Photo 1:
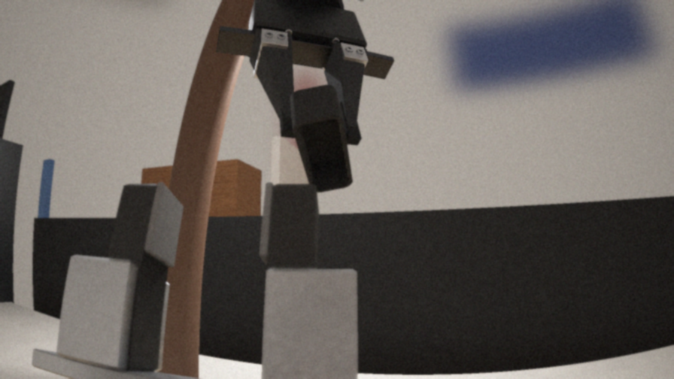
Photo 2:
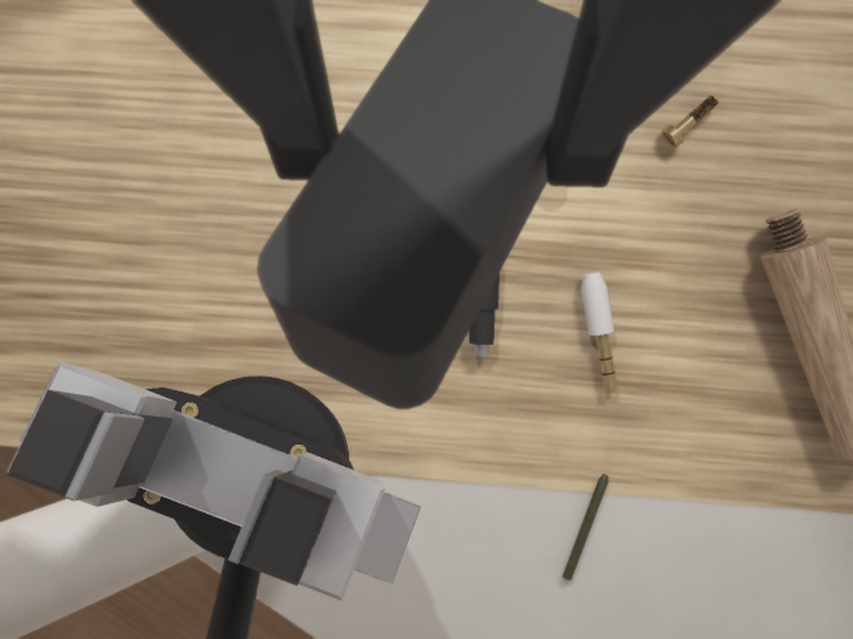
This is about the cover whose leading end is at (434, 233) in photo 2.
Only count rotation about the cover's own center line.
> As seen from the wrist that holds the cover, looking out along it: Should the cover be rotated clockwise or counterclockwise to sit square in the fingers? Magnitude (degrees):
counterclockwise, 25.5°
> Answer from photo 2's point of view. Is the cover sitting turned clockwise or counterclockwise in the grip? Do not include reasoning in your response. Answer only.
clockwise
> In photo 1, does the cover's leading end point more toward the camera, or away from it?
toward
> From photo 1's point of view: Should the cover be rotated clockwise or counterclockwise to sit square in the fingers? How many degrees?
clockwise, 25.5°
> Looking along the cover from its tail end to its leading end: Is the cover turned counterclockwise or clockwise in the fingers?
clockwise
